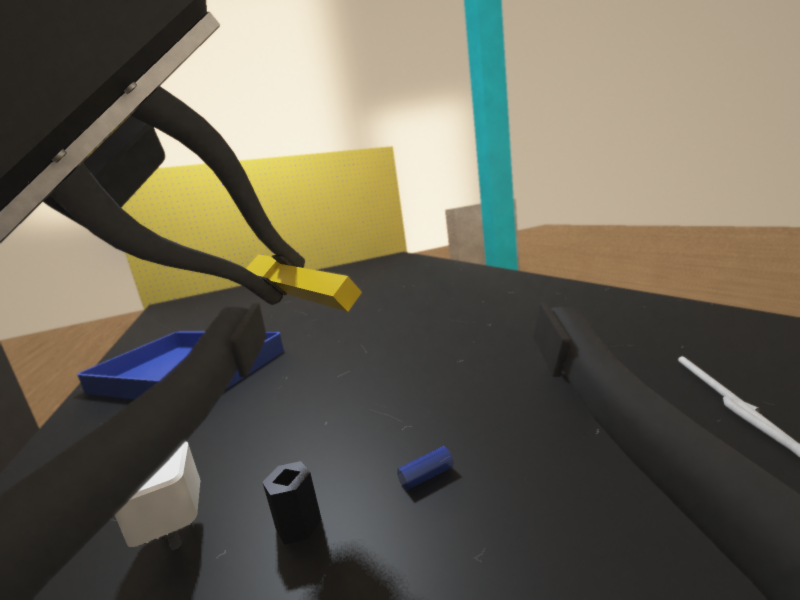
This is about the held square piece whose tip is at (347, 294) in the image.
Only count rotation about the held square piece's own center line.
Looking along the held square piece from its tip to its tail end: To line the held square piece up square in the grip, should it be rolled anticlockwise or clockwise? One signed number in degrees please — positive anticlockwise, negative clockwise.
4.9
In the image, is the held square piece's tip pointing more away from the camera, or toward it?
toward
